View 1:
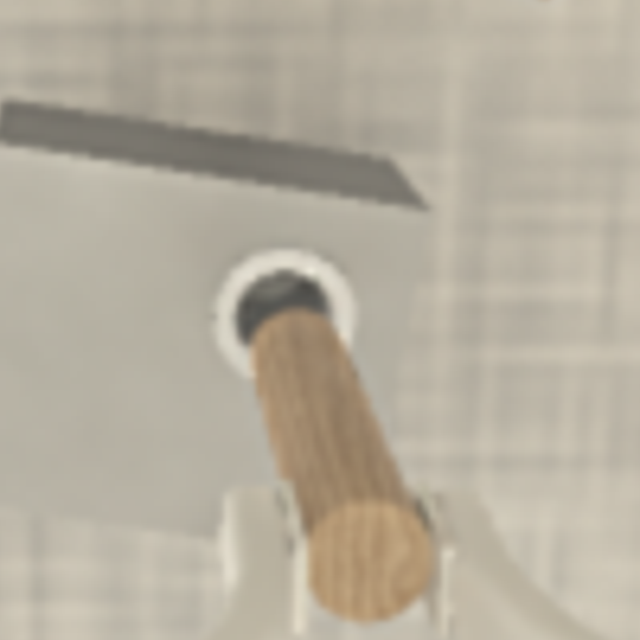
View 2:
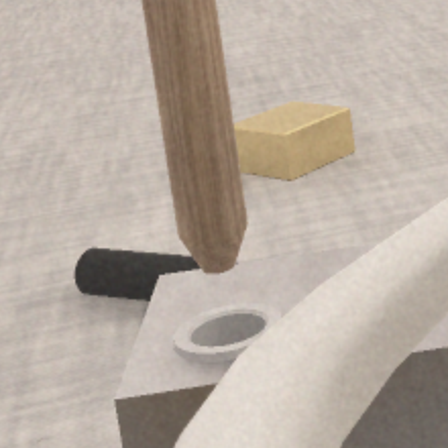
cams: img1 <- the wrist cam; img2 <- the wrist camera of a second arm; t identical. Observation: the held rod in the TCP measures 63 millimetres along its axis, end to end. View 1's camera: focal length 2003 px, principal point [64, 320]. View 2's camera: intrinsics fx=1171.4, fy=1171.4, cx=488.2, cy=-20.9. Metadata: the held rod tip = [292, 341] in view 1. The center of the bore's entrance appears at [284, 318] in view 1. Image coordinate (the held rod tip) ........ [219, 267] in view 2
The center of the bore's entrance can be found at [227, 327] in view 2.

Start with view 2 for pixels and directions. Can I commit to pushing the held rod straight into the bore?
Yes. It's lined up and straight, so slide it straight in.
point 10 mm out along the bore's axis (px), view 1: [292, 342]
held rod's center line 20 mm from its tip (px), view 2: [199, 136]
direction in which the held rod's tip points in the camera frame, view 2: [0.10, 0.98, 0.17]
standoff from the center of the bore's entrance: 9.4 mm
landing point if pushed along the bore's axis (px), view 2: [227, 327]
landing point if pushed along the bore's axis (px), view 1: [284, 318]
